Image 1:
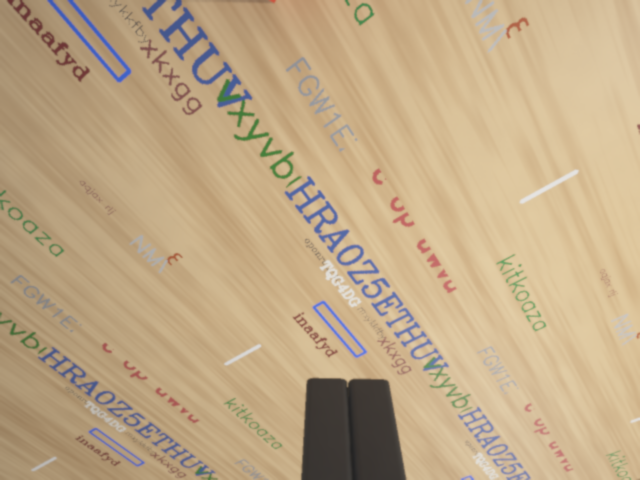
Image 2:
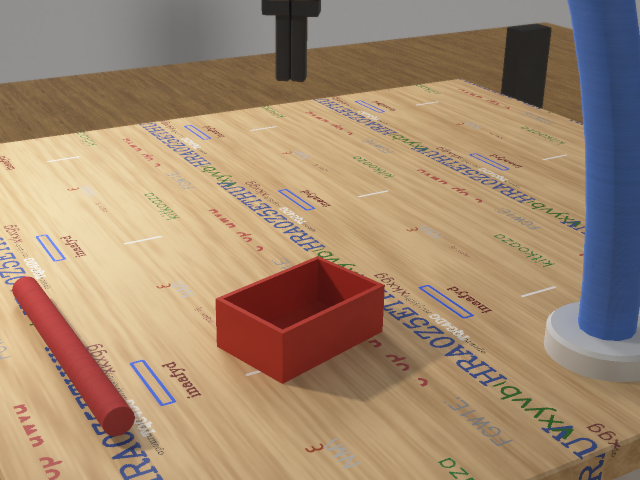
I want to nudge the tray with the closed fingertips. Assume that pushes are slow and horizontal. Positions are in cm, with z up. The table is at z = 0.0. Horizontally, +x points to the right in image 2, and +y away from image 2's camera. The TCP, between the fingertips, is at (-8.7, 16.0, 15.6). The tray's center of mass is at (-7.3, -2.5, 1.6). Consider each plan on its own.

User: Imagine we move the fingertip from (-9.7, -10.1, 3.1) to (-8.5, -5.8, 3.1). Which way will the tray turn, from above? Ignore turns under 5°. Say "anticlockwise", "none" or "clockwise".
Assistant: none

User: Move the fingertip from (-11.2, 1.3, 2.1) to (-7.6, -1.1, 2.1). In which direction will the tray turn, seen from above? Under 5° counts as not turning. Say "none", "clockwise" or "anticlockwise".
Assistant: clockwise

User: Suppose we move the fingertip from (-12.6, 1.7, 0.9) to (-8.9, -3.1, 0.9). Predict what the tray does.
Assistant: It slides, and turns counterclockwise by about 25° (seen from above).

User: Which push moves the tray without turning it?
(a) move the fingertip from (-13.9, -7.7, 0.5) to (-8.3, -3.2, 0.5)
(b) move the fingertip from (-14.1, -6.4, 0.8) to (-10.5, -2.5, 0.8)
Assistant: (a)

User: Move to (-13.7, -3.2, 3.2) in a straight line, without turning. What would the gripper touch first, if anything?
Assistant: The tray

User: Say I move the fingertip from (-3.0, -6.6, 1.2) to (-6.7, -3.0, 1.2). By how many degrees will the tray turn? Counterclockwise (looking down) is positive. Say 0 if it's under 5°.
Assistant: 0

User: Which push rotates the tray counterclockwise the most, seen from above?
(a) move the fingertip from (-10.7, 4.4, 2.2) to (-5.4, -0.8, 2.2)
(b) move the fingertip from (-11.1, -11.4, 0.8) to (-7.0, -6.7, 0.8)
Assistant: (b)

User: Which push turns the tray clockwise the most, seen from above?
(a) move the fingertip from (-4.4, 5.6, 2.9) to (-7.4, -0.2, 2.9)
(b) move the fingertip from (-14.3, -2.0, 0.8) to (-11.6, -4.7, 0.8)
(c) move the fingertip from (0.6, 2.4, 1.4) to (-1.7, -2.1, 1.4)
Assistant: (c)
